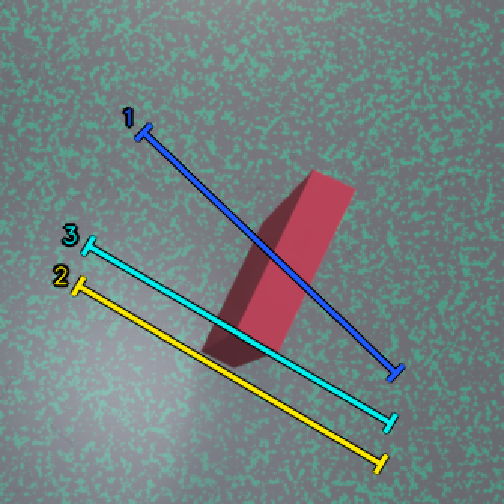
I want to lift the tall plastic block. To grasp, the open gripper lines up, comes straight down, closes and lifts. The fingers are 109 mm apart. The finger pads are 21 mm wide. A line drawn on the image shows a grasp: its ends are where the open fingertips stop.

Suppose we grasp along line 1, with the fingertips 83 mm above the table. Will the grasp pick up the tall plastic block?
Yes
